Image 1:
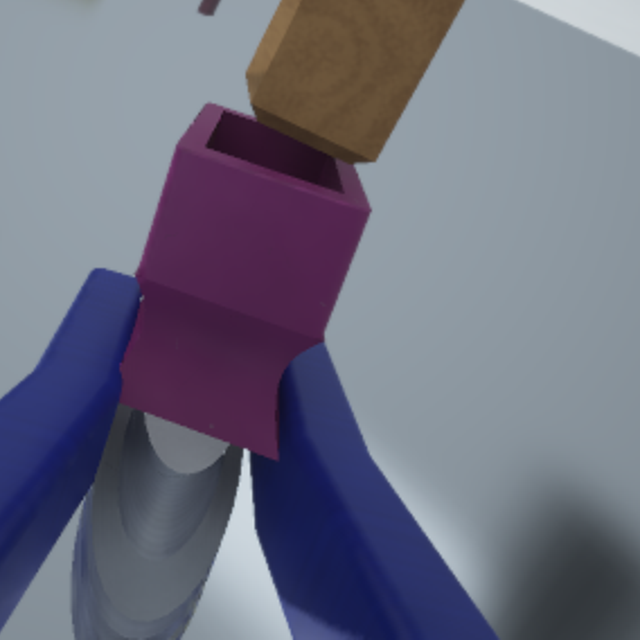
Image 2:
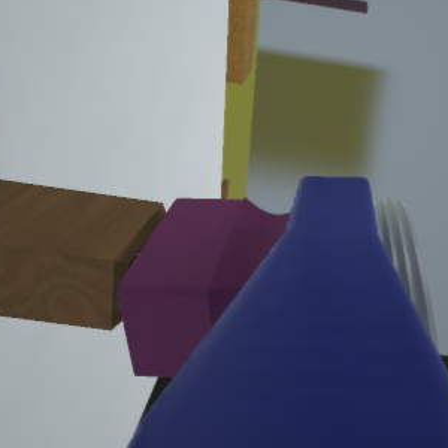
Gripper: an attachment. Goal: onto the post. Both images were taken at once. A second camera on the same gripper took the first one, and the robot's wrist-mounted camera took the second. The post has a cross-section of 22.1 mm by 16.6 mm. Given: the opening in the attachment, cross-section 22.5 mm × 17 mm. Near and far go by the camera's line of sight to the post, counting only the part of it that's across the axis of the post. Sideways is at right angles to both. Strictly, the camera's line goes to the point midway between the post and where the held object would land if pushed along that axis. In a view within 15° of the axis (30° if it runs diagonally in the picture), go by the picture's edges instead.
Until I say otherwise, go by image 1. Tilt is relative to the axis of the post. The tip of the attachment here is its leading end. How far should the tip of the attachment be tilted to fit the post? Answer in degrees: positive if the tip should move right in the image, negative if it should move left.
+8°
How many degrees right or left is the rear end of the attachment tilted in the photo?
8° right.
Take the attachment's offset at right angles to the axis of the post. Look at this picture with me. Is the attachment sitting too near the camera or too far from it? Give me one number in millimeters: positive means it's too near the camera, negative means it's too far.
+3 mm
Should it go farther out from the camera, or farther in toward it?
Farther out from the camera, 3 mm.
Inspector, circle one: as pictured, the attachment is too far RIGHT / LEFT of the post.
Left
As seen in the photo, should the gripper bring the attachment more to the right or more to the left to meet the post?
It should bring it more to the right.
